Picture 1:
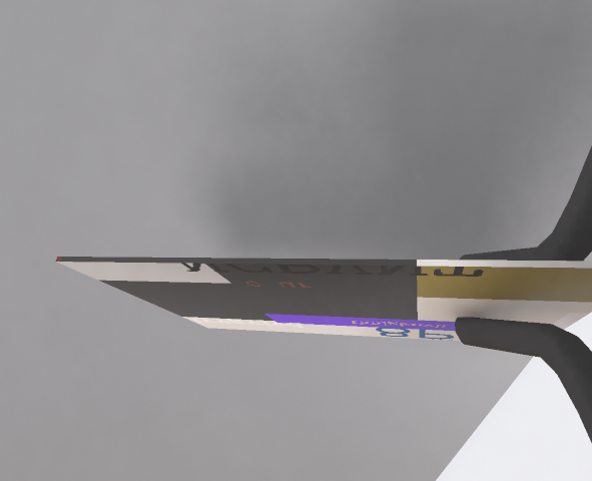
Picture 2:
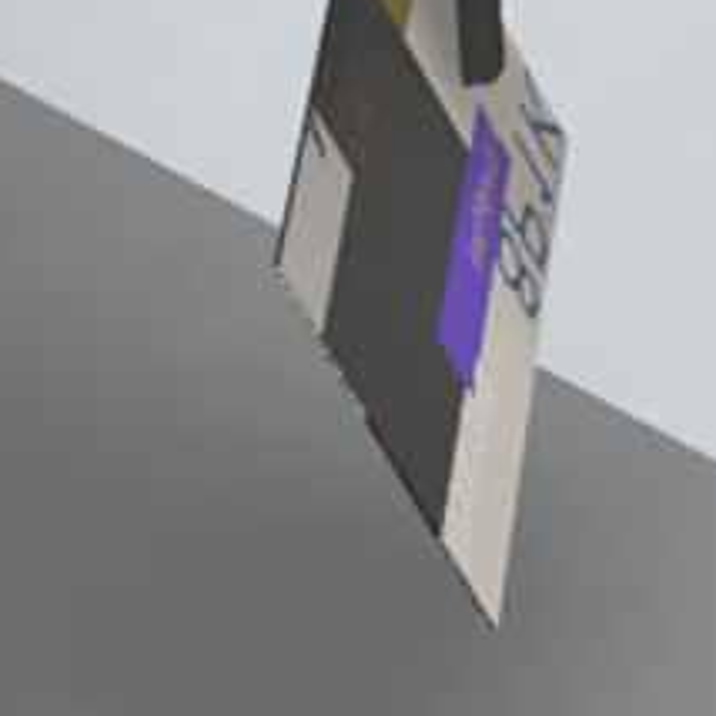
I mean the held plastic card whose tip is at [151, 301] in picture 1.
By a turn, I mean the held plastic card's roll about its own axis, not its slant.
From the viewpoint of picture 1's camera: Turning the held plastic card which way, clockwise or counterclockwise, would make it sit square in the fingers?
counterclockwise
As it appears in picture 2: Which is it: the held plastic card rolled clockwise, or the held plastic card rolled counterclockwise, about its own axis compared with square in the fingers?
counterclockwise
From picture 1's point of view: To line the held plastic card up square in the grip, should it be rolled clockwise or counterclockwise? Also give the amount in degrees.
15.4 degrees counterclockwise
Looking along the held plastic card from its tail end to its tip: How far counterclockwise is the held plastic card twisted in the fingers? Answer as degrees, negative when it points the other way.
-15.4
